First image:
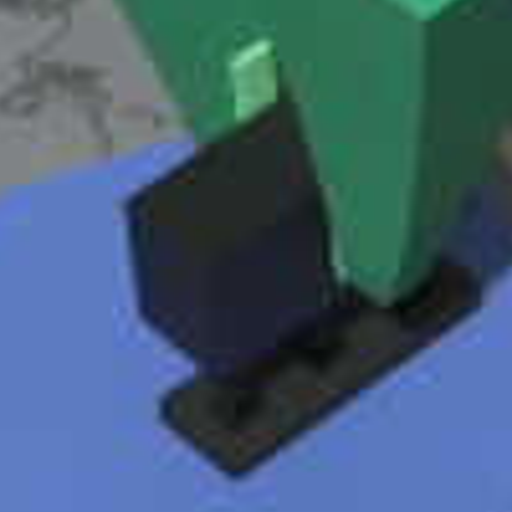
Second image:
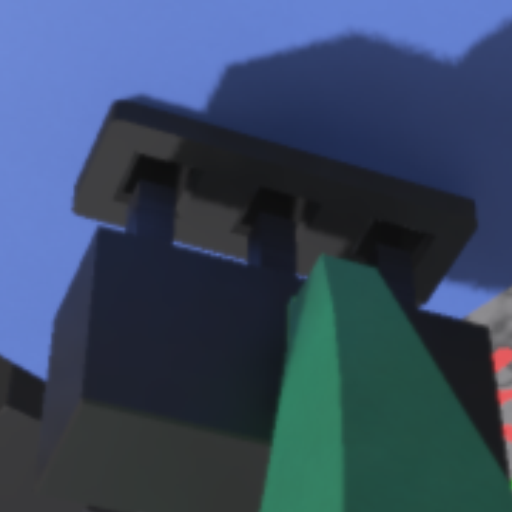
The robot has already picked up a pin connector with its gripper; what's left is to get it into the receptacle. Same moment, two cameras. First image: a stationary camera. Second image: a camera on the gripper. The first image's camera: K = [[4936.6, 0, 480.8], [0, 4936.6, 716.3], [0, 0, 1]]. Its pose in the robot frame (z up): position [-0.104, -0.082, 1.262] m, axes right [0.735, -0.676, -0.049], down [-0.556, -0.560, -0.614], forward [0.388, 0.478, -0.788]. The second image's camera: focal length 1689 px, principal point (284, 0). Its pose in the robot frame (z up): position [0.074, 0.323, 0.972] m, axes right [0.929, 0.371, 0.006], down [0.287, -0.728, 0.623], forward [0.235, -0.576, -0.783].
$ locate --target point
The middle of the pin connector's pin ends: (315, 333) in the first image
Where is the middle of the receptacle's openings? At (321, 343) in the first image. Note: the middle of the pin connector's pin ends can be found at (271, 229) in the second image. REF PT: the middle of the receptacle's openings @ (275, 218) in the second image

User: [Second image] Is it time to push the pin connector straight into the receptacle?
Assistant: Yes. It's lined up and straight, so slide it straight in.
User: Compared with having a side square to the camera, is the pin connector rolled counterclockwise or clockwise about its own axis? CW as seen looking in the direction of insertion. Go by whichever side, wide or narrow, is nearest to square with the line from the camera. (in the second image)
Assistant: Clockwise
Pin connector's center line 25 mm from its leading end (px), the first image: (299, 173)
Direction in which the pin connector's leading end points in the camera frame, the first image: [0.04, 0.62, 0.78]
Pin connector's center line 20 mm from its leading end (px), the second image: (273, 399)
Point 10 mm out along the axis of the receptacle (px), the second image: (276, 297)
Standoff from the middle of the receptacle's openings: 1.8 mm
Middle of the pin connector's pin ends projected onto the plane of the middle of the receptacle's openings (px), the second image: (271, 215)
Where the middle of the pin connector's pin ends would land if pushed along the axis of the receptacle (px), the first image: (316, 344)
